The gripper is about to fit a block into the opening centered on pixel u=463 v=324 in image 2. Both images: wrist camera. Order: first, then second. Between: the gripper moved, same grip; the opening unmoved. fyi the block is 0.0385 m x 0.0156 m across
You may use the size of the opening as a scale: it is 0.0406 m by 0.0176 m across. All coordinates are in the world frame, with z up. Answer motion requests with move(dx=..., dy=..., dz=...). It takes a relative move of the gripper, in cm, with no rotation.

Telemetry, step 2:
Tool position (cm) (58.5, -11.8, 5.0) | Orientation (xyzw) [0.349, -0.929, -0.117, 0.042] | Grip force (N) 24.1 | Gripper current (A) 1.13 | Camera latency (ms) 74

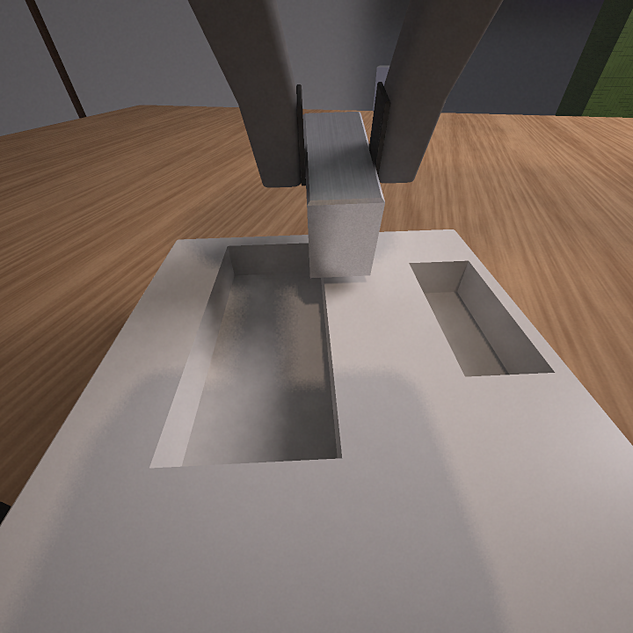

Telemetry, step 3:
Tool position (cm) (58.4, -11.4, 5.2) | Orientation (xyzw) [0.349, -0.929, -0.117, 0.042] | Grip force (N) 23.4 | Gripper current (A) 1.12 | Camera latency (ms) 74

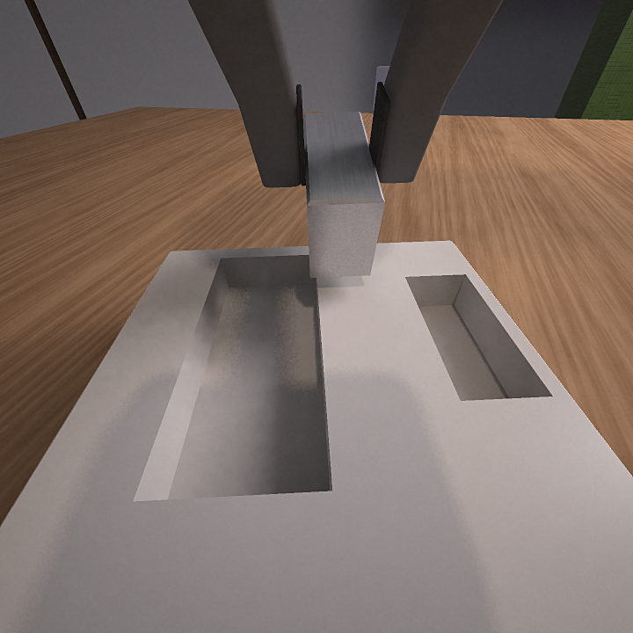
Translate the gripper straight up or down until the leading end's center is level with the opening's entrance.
move(dx=0.0, dy=0.0, dz=-0.9)
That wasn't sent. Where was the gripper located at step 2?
(58.5, -11.8, 5.0)
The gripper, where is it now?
(58.4, -11.4, 5.2)
